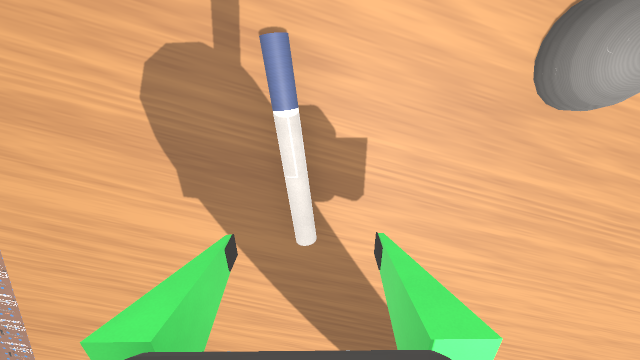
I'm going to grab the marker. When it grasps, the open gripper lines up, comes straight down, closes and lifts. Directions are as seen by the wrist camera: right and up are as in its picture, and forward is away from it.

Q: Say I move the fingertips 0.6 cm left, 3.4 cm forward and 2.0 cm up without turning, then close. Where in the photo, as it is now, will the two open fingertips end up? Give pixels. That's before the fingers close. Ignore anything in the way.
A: (243, 205) and (356, 204)

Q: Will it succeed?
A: Yes
